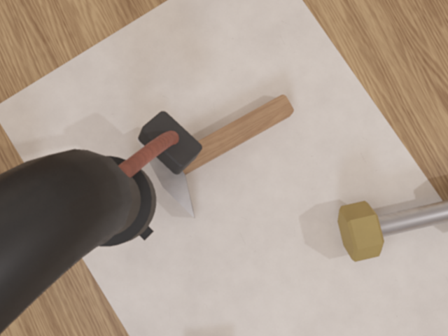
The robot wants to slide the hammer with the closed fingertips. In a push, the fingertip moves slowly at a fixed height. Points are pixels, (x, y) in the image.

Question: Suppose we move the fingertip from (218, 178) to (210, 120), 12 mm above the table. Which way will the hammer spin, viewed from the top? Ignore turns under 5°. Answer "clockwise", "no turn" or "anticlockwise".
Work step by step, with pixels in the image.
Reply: In the image, it goes mostly up.
The center of mass is at (172, 164).
The push's line passes right of the center of mass.
Pushing up, right of the center of mass, turns it counterclockwise.
Answer: anticlockwise
